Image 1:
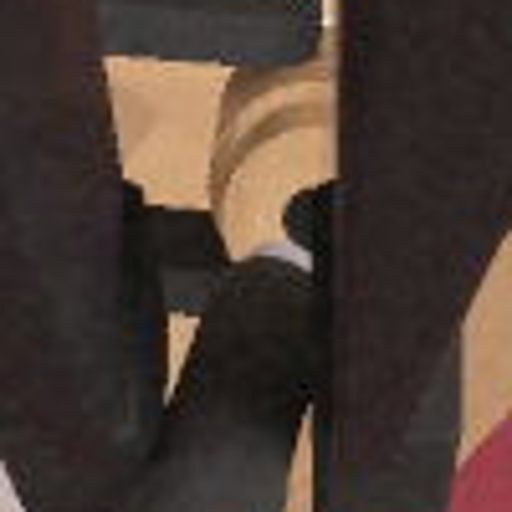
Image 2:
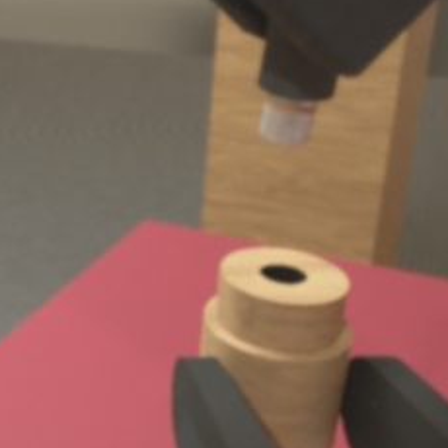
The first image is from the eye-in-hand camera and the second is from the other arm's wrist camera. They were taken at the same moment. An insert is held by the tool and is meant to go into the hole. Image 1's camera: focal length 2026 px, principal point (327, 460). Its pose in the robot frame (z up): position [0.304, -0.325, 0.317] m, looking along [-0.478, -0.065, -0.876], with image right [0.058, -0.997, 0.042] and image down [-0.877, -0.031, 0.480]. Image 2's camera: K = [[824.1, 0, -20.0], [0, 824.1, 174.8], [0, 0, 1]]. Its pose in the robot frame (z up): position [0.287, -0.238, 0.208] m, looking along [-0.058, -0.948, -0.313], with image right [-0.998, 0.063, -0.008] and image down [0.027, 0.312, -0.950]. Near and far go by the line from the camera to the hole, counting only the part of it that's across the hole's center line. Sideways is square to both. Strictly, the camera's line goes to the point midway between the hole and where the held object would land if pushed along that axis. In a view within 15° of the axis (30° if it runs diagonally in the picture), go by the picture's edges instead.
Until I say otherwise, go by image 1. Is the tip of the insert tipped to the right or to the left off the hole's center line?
right

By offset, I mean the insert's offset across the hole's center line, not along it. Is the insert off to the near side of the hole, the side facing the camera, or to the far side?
near

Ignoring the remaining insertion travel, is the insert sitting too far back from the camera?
No.

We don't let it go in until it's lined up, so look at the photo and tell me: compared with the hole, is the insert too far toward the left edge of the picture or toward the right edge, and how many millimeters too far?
Toward the left edge, 2.9 mm

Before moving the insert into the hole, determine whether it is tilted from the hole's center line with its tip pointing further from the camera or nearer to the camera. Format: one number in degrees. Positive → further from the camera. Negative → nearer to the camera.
-2
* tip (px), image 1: (279, 274)
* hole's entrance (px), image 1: (318, 220)
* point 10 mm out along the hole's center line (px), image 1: (318, 267)
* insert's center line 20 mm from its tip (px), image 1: (238, 405)
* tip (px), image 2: (284, 136)
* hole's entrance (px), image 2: (283, 274)
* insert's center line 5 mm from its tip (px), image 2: (293, 97)
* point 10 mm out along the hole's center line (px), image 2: (292, 204)
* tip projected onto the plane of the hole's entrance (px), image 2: (265, 285)
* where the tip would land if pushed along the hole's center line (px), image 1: (284, 177)
